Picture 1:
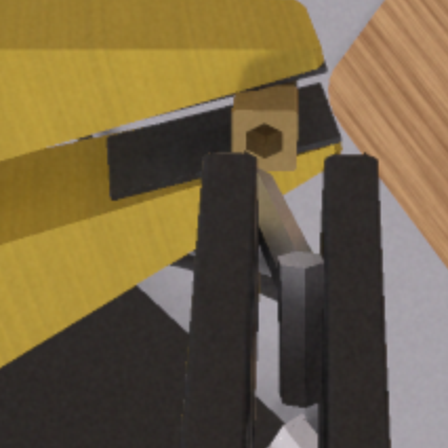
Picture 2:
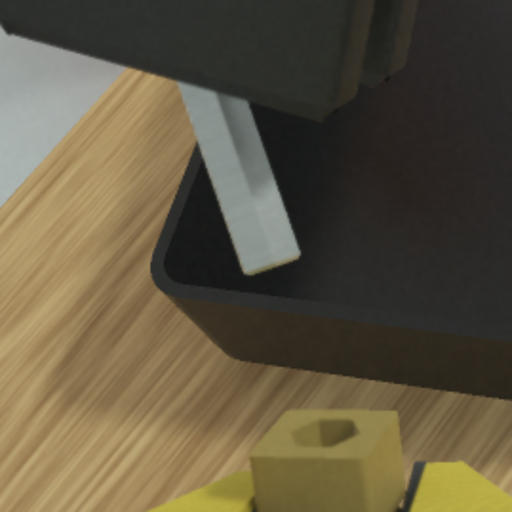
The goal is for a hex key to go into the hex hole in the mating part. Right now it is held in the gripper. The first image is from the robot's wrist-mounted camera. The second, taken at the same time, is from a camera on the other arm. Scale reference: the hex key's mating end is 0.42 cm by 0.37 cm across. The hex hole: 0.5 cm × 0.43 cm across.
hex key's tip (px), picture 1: [254, 183]
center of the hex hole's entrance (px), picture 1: [264, 141]
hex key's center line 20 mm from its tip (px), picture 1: [282, 243]
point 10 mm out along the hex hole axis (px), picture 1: [262, 188]
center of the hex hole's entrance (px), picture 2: [325, 432]
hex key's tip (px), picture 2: [273, 267]
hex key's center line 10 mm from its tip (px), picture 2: [222, 121]
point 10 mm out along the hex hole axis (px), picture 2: [308, 292]
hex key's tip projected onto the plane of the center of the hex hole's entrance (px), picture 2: [294, 437]
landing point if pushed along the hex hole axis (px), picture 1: [258, 127]
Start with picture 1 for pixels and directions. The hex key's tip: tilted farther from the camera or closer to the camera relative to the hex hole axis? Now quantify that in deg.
18° farther
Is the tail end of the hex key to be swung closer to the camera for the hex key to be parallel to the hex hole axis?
no
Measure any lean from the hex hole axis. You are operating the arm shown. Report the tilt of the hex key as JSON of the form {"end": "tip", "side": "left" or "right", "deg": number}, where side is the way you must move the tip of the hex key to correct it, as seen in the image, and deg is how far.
{"end": "tip", "side": "right", "deg": 9}
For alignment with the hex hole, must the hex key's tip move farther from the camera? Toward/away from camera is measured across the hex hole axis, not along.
yes
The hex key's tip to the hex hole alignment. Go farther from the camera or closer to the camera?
farther
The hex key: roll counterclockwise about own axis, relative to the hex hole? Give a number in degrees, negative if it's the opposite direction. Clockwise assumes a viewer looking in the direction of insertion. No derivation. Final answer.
0
